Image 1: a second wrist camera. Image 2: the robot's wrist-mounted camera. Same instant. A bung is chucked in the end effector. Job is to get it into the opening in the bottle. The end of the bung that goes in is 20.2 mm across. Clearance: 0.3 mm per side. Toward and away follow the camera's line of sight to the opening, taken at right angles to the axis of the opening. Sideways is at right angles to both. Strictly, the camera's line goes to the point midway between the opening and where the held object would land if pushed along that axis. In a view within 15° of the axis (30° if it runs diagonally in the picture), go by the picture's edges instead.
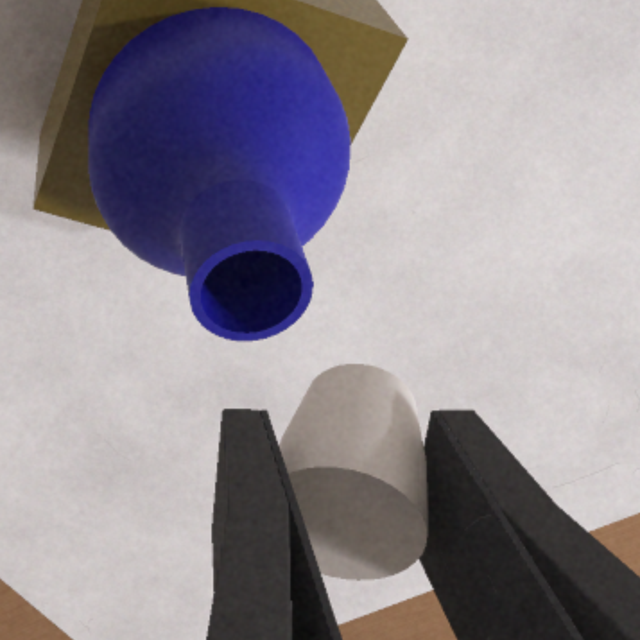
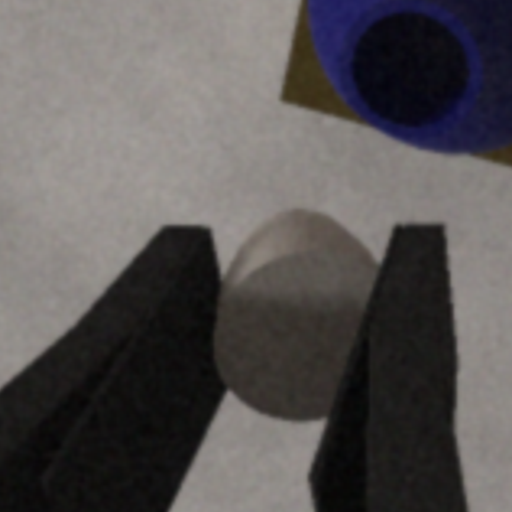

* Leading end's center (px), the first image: x=360, y=405
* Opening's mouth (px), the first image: x=251, y=293
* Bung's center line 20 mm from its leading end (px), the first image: x=344, y=503
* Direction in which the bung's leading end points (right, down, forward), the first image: [0.32, -0.58, 0.75]
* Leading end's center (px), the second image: x=297, y=265
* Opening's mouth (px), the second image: x=410, y=70
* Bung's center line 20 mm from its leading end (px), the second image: x=308, y=323
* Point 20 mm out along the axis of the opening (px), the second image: x=387, y=99
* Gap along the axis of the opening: 0.0505 m
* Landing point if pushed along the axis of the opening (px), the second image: x=375, y=152
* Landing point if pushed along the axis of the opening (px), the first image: x=297, y=230
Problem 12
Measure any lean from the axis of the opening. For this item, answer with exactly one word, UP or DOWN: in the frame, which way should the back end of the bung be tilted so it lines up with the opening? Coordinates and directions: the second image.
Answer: DOWN
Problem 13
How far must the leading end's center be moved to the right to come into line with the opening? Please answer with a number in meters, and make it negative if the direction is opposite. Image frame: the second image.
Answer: 0.0072
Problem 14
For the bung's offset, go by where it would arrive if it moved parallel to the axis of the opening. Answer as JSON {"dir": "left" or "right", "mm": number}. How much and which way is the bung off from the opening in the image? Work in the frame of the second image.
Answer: {"dir": "left", "mm": 7.2}
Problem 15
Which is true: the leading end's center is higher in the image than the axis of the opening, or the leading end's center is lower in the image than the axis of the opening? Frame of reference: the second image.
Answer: Lower
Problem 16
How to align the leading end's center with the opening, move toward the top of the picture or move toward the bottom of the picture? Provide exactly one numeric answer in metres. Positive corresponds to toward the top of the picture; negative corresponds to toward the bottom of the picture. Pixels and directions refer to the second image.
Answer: 0.0153
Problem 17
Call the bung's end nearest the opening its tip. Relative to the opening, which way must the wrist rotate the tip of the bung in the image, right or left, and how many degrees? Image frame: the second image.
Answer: Right, 19 degrees
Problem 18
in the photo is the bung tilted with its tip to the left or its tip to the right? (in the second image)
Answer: left
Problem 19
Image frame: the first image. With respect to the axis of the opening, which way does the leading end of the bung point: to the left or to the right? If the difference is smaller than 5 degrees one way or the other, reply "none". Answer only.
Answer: Right
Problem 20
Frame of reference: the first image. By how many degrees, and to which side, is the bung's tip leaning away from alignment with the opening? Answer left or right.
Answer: 19 degrees, right
